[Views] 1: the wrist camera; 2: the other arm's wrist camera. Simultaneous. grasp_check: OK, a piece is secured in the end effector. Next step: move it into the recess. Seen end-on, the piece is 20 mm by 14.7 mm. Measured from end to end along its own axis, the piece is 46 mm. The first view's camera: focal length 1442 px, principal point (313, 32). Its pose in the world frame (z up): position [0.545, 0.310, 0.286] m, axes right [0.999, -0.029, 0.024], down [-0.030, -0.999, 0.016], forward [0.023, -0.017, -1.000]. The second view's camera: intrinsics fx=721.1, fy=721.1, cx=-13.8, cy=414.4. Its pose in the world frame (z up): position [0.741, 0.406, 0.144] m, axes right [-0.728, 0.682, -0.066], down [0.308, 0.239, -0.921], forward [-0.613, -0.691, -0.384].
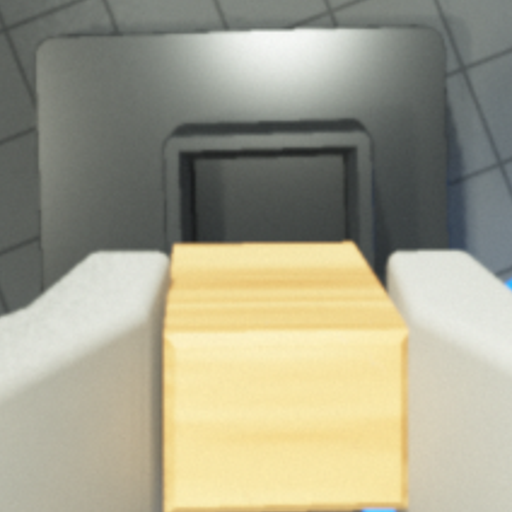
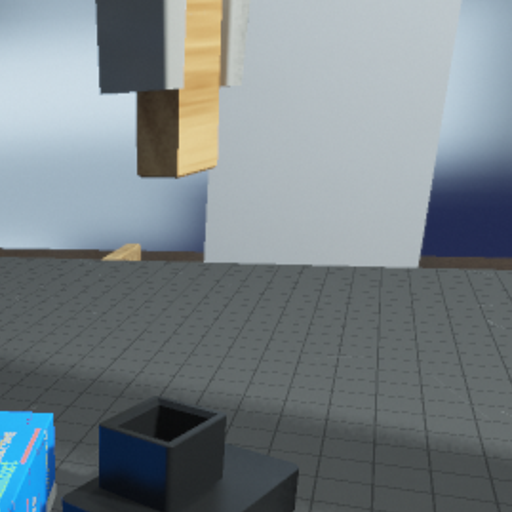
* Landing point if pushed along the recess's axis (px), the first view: (268, 208)
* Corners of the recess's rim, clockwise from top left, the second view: (114, 423), (159, 400), (211, 414), (167, 439)
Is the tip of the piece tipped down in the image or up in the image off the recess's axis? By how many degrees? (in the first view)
Down, 0.2 deg
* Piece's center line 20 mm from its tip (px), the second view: (177, 101)
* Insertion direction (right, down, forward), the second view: [0.07, 0.92, 0.38]
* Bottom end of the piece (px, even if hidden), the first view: (263, 307)
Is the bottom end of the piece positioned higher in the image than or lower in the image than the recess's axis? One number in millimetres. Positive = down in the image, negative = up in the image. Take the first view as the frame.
-2
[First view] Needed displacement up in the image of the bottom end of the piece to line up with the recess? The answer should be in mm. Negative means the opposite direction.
-2
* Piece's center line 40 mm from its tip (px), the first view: (283, 403)
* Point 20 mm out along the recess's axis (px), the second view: (164, 364)
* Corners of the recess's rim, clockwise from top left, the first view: (189, 161), (347, 156), (350, 282), (192, 287)
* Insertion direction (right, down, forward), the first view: [-0.02, -0.02, 1.00]
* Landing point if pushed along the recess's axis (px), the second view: (168, 420)
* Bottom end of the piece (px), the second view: (177, 173)
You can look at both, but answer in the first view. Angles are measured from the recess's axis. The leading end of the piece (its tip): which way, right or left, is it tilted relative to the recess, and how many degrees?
Left, 3.1°
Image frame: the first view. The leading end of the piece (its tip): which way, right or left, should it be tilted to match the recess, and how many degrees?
Right, 3.1°
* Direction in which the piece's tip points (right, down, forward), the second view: [0.11, 0.90, 0.42]
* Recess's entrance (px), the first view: (269, 222)
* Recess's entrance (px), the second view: (162, 418)
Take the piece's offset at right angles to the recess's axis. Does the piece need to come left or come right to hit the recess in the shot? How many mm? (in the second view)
Left, 2 mm
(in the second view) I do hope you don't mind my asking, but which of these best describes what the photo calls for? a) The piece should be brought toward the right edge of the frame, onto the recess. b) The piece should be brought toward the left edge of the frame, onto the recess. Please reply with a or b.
b
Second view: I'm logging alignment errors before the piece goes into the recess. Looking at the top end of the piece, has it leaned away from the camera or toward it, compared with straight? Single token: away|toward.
toward
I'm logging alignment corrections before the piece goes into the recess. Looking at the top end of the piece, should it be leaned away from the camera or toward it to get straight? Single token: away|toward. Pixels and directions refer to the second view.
away
